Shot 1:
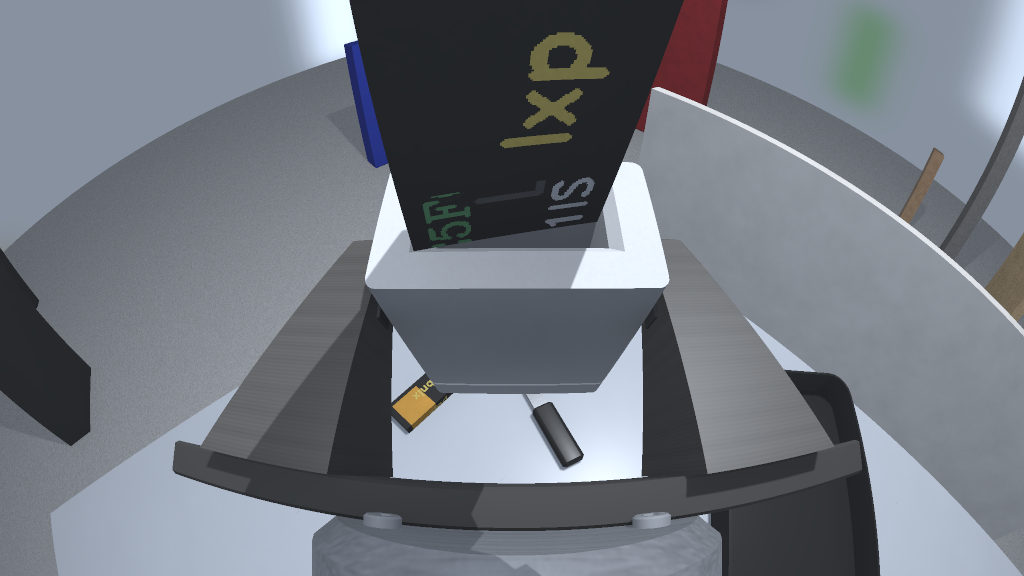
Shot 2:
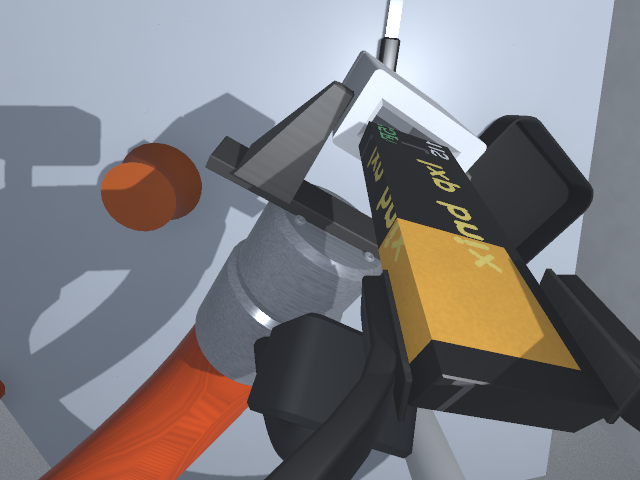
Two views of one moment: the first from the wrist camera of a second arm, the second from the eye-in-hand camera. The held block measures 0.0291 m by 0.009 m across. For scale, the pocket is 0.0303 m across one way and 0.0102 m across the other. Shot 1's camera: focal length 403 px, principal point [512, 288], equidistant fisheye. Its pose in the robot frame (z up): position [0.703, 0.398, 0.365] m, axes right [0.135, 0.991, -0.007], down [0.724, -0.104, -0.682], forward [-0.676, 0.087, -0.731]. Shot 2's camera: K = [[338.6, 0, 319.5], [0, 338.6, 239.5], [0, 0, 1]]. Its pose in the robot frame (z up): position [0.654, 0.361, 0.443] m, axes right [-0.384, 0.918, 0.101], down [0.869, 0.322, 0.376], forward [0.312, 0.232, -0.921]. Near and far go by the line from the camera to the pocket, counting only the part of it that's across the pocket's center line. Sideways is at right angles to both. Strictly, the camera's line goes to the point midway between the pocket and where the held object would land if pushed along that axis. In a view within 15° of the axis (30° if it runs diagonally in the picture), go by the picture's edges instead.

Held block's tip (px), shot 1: [502, 212]
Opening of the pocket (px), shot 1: [516, 215]
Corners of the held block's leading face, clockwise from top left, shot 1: [408, 204], [579, 179], [596, 222], [413, 252]
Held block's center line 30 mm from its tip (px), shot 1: [514, 45]
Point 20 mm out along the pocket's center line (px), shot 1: [516, 117]
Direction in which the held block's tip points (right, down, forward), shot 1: [-0.06, 0.42, 0.91]
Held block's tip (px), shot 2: [403, 146]
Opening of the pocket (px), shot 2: [409, 144]
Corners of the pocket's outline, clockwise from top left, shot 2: [383, 107], [452, 154], [432, 177], [365, 133]
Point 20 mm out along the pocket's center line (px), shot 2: [422, 166]
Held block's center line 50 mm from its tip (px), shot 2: [443, 240]
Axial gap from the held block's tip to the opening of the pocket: 2.5 mm
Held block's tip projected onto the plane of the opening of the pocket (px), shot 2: [401, 144]
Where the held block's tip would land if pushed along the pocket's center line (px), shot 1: [502, 222]
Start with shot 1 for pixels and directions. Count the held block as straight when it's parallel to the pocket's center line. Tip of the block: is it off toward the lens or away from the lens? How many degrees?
Away from the lens, 4°
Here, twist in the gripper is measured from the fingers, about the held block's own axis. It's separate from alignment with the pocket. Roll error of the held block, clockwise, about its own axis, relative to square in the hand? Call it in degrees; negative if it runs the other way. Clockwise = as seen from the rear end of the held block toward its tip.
+20
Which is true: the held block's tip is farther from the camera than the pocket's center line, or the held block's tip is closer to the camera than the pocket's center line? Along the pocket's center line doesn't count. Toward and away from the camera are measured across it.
Closer
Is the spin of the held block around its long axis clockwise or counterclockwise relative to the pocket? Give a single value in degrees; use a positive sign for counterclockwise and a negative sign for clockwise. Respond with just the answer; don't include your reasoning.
+13
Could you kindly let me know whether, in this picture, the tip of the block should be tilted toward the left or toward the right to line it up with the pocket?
The tip should be tilted toward the right.
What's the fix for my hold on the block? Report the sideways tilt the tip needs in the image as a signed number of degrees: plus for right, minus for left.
4°
